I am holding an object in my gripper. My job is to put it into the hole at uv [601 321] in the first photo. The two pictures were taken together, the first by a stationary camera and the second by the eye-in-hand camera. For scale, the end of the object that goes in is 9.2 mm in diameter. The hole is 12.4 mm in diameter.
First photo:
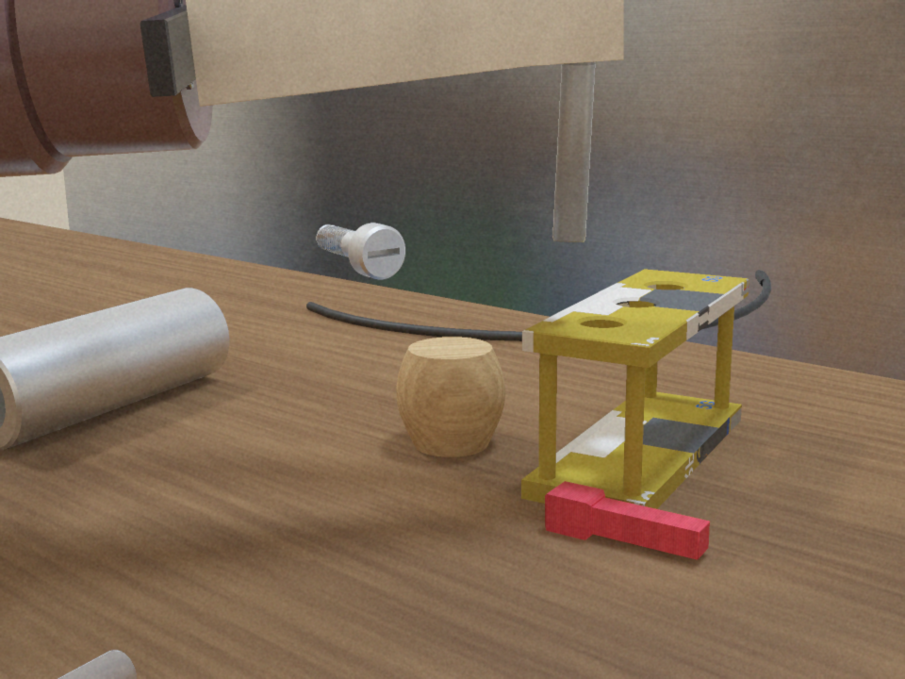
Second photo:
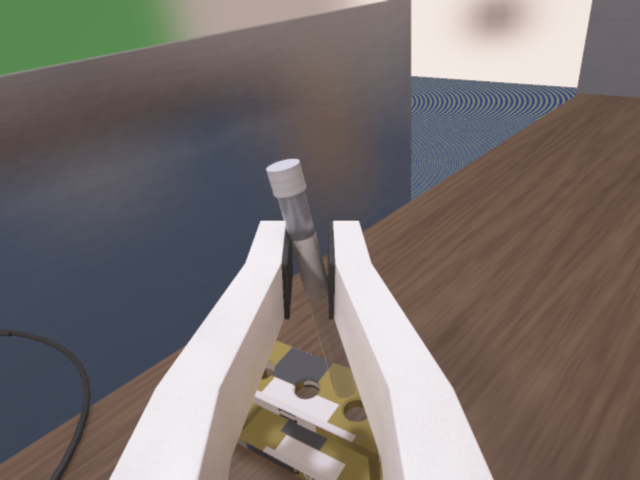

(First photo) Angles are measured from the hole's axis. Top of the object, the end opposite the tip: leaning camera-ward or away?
Away
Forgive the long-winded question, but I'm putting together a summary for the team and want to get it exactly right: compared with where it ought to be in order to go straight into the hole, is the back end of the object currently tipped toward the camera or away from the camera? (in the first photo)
Away
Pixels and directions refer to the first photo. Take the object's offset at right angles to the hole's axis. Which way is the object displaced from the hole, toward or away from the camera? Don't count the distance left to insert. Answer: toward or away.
away
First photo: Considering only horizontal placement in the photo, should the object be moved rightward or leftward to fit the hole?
It should be moved rightward.
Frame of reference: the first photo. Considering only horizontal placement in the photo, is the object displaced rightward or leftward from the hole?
It's displaced leftward.
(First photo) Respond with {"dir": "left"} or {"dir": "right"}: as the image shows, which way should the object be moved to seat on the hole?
{"dir": "right"}
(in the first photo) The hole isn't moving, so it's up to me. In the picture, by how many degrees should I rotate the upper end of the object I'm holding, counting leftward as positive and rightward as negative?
2.1°
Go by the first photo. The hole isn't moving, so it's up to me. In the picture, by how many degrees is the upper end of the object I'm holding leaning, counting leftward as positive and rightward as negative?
-2.1°
